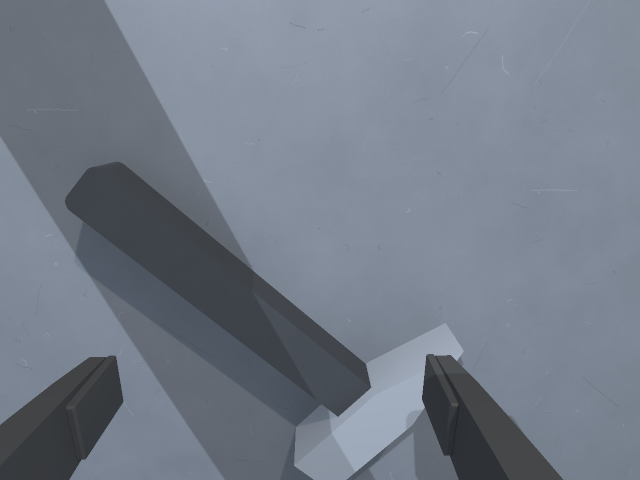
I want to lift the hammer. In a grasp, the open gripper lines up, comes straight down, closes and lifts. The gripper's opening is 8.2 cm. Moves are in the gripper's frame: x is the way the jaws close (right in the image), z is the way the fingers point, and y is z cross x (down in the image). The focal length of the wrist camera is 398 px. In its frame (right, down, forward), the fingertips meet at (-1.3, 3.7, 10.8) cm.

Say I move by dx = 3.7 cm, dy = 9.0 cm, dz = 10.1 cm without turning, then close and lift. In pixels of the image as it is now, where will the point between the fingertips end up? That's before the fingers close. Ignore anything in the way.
(356, 399)

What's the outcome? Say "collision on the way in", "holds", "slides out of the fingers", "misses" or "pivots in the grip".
holds

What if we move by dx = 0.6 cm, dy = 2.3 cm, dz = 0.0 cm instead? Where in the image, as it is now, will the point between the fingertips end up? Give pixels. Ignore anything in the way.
(294, 446)

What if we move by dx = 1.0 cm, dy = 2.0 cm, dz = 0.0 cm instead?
(311, 436)
